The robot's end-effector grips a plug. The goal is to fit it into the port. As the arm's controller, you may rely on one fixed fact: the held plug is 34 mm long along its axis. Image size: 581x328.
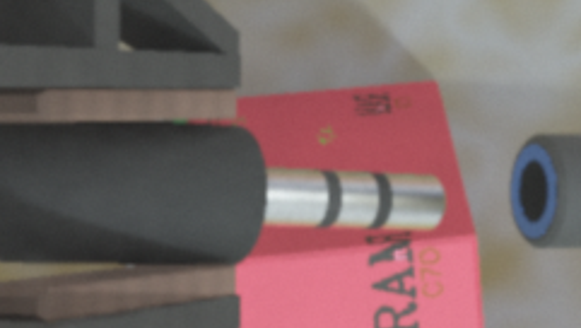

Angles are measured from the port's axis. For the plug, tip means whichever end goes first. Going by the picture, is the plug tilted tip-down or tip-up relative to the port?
tip-down
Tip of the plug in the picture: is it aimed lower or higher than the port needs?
lower
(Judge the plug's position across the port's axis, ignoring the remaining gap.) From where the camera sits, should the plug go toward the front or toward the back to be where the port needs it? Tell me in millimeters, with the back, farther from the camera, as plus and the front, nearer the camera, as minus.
-2 mm
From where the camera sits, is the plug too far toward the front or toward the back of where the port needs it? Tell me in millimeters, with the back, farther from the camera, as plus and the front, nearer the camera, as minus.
+2 mm
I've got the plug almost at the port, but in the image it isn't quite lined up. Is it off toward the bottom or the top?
bottom
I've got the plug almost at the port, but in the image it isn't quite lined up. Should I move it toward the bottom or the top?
top
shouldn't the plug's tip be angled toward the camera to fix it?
yes
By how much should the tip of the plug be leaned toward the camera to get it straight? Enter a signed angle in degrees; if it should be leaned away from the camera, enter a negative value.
7°
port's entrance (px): (533, 191)
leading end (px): (435, 202)
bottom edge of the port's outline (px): (533, 223)
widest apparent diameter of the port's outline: 63 px
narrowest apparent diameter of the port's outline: 30 px
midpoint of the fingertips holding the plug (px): (199, 191)
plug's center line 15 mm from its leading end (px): (217, 194)
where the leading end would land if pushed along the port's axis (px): (519, 201)
